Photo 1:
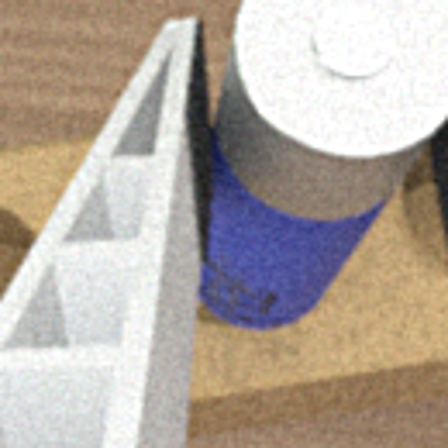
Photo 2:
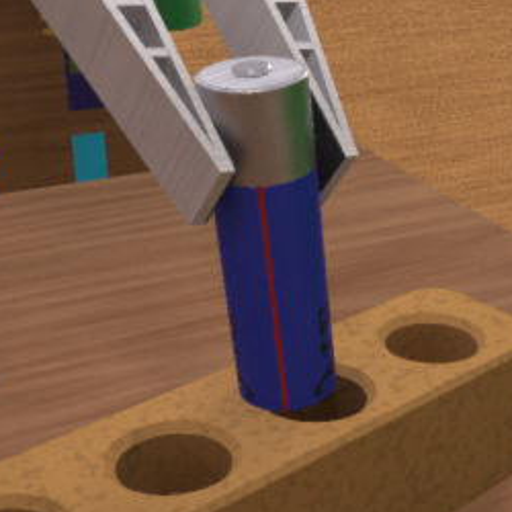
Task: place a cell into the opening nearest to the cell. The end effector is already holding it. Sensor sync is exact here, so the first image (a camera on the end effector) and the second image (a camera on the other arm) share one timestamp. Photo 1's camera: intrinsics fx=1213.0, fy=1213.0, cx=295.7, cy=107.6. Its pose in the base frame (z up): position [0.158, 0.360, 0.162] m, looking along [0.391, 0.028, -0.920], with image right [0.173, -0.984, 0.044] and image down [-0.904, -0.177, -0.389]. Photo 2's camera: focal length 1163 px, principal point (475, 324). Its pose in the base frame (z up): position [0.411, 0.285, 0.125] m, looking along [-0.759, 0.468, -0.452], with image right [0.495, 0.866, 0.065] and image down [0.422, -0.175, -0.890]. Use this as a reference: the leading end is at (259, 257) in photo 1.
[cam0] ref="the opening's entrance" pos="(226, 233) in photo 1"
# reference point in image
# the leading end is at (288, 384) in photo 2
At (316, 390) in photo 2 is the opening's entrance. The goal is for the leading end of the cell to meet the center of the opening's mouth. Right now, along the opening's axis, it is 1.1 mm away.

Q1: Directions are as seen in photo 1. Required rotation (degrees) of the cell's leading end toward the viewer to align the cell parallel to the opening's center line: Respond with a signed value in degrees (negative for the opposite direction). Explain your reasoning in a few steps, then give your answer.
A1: Leading end at (259, 257)
50 mm back along its center line: (316, 127)
If it were straight, that would be at (267, 123)
The difference has a component of 2.3 px toward the viewer
At about 8.96 px/mm, that's 2.3 / 8.96 = 0.3 mm
Its back end leans asin(0.3 / 50) = 0° that way
So: 0

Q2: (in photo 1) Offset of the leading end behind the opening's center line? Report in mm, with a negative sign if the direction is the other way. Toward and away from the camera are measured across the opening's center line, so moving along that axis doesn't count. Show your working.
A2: Photo 1: leading end at (259, 257), opening at (226, 233)
Photo 2: leading end at (288, 384), opening at (316, 390)
Let g be the gap along the axis, d the offset away from photo 1's camera, and s the offset to the right in photo 1
s ≈ 4.8 mm
In photo 1 it looks -3.4 mm out along the axis: 0.29 g + 0.96 d - 0.04 s = -3.4
In photo 2 it looks 1.2 mm out along the axis: 0.86 g - 0.42 d - 0.28 s = 1.2
Solving: g = 1.2 mm, d = -3.7 mm
So: -3.7

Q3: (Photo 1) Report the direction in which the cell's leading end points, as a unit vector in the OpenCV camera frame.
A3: [-0.14, 0.38, 0.91]

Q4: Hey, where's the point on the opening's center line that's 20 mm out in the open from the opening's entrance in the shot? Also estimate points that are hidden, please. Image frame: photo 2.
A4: (316, 308)

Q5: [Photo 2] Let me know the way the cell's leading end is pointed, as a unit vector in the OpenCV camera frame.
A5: [0.02, 0.86, 0.51]

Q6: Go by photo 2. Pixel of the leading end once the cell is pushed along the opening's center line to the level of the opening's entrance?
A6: (288, 389)

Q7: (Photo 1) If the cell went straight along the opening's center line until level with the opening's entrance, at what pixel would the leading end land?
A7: (259, 259)

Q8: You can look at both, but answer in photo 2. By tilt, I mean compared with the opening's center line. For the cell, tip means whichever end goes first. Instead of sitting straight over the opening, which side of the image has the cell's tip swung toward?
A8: Right

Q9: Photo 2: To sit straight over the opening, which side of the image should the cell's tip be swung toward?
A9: Left
